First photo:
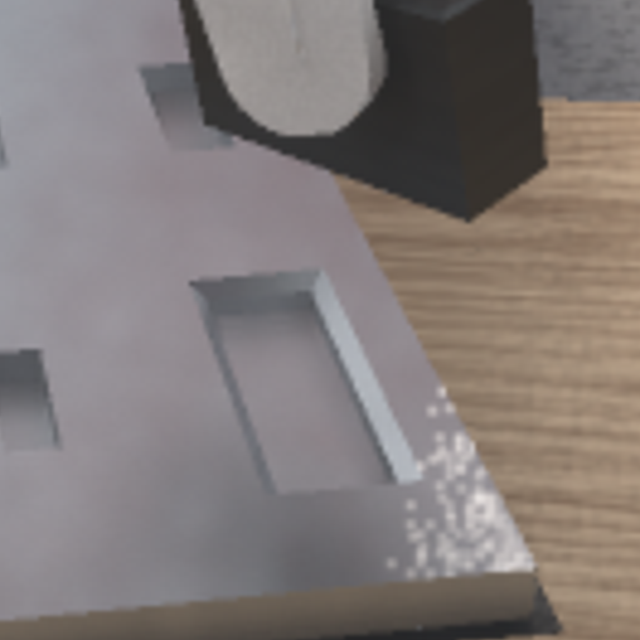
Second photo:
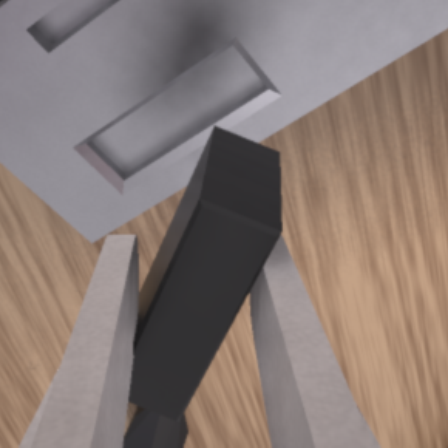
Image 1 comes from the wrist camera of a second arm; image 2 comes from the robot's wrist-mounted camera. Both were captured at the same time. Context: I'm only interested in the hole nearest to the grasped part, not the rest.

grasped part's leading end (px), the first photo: (366, 149)
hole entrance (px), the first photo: (296, 372)
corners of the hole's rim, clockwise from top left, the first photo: (206, 287), (311, 277), (401, 471), (279, 483)
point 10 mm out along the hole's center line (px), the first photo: (300, 302)
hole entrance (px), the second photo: (174, 122)
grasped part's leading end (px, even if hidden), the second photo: (205, 225)
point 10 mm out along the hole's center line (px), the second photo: (174, 148)
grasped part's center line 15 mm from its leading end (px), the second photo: (195, 277)
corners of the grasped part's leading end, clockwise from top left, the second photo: (217, 128), (274, 151), (194, 311), (143, 291)
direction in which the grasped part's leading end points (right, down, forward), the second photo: [0.13, -0.35, 0.93]
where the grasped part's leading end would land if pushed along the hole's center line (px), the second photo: (201, 139)
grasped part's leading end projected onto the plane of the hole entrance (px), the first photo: (353, 357)
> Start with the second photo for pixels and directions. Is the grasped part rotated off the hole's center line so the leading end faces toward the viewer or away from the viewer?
away
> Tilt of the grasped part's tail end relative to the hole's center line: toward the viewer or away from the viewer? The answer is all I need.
toward
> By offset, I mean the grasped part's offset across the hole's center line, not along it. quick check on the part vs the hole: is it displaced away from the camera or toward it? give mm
away from the camera, 4.6 mm
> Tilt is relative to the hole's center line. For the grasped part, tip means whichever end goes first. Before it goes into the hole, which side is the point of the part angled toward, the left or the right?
It's angled toward the right.
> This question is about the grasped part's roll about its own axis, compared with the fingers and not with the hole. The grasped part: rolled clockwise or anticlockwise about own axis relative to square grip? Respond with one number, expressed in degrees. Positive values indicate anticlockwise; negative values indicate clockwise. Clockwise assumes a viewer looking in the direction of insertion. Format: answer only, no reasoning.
-21
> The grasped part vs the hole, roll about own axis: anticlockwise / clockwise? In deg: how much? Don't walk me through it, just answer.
anticlockwise, 32°
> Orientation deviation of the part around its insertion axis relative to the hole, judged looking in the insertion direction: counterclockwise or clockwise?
counterclockwise
